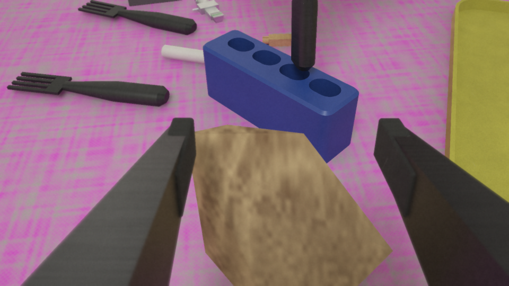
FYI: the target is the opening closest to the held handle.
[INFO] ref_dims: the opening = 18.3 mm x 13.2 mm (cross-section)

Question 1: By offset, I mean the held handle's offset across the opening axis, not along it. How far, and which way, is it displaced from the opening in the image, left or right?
4.5 mm right
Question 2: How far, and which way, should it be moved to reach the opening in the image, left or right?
4.5 mm left
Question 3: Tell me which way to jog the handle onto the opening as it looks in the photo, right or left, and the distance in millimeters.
Left, 4.5 millimeters
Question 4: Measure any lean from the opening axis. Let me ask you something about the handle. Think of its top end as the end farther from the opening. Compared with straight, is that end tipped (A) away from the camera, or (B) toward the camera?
A
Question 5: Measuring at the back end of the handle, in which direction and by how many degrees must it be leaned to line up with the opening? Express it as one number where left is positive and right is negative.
-1.6°
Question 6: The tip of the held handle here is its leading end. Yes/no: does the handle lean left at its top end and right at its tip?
yes
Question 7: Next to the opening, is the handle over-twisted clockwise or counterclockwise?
clockwise
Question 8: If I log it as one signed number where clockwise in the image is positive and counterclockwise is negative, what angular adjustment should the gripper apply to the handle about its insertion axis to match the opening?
-18.8°
